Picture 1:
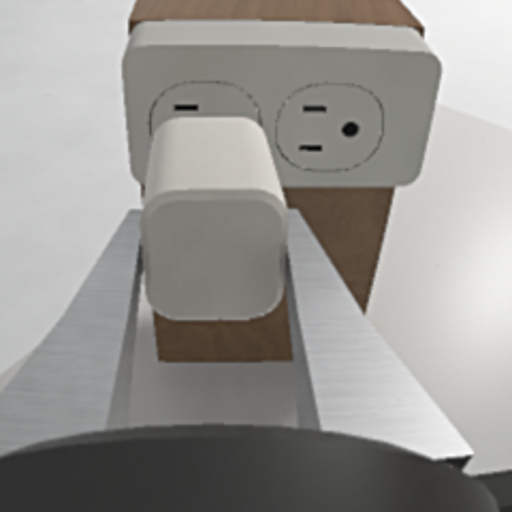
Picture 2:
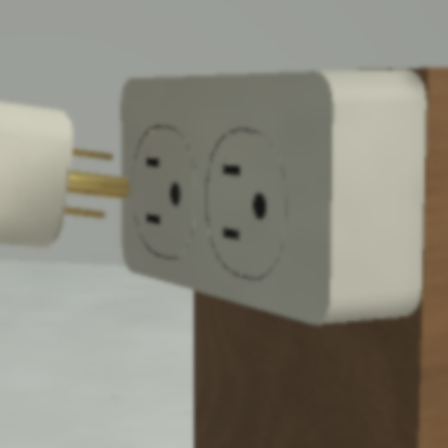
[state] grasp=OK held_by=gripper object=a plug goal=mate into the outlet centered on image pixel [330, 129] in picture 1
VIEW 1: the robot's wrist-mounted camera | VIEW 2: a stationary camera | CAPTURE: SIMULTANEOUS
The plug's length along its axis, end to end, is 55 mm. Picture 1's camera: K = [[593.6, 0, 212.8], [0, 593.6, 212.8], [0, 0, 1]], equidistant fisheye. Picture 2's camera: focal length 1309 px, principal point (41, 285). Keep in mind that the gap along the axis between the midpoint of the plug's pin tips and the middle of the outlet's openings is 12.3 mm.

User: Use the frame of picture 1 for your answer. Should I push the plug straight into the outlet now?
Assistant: No. Swing the plug's rear end 4 deg to the left and 8 deg further from the camera, pivoting on its tip. Move the plug 33.8 mm to the right and 8.3 mm further from the camera. Then slide it straight in.
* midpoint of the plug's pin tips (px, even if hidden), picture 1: (207, 145)
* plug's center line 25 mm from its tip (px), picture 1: (210, 188)
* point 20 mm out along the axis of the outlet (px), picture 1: (343, 168)
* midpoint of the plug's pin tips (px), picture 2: (113, 186)
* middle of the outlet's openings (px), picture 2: (244, 203)
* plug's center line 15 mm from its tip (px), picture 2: (50, 179)
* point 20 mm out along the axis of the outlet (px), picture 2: (151, 208)
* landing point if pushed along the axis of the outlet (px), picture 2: (164, 184)
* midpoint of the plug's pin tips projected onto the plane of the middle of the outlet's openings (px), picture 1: (207, 122)
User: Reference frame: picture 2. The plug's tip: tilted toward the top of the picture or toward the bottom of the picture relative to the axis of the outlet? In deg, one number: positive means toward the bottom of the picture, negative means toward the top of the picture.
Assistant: 9
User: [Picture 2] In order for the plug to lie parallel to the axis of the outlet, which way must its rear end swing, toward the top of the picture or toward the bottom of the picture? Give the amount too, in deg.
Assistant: down, 9 deg
